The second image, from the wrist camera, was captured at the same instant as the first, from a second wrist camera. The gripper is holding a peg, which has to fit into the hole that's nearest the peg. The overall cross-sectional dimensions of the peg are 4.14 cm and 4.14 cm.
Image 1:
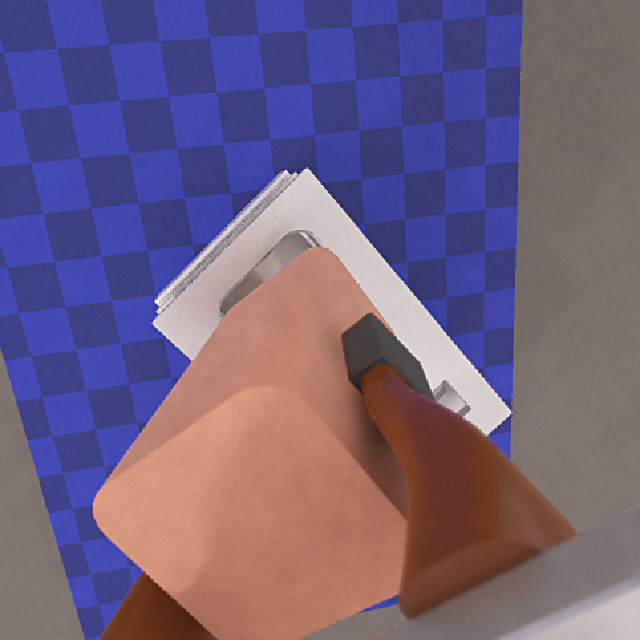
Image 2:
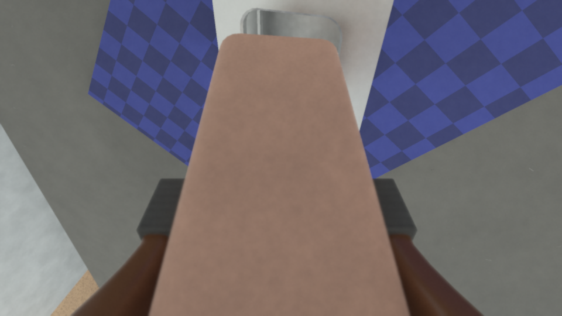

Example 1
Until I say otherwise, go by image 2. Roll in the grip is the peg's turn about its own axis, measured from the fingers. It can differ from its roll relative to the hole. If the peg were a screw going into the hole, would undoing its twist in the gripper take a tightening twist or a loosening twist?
It would take a loosening twist of 4 degrees.
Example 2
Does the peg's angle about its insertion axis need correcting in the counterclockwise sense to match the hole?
Yes.
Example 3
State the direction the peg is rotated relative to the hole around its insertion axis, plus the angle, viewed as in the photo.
clockwise, 4°
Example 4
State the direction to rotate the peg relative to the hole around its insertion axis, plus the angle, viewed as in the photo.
counterclockwise, 4°
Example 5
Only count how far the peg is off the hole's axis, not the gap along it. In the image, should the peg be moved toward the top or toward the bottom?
Bottom
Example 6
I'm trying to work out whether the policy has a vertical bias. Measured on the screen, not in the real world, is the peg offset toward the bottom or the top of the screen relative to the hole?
Top
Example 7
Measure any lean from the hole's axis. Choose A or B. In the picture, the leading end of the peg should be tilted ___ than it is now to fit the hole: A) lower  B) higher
A
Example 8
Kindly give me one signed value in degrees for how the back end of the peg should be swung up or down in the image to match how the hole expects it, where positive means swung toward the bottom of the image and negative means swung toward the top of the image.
-5°
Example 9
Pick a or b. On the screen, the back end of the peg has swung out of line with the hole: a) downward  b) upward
a
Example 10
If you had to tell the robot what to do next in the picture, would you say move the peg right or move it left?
I'd say move it left.
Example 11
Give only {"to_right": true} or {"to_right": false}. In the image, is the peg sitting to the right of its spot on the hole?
{"to_right": true}
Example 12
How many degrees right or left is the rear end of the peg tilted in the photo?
17° right.
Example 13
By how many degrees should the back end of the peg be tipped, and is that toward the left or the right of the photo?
17°, toward the left.
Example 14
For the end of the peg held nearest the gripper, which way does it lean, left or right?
right
